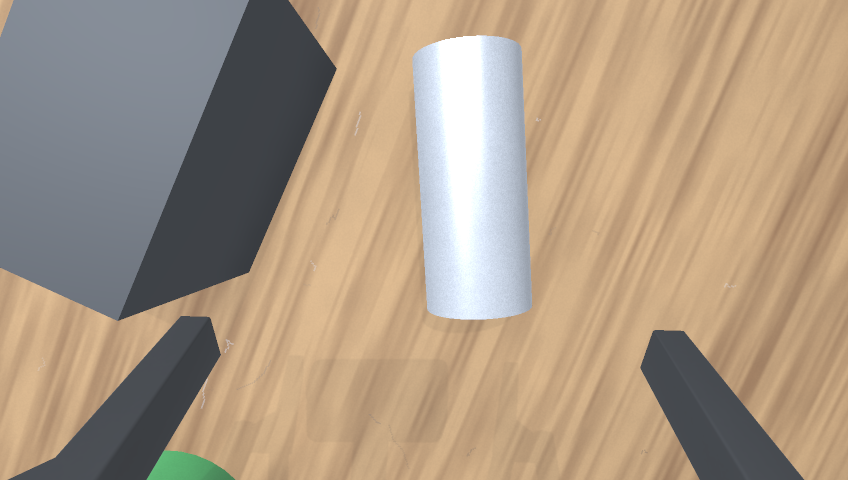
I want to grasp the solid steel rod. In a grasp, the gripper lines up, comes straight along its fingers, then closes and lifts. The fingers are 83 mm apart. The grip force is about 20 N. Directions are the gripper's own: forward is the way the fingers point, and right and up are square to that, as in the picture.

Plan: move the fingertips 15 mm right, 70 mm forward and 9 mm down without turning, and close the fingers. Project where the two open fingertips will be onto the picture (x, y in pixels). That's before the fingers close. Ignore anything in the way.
(353, 218) and (600, 224)

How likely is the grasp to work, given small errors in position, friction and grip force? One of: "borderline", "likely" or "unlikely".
unlikely
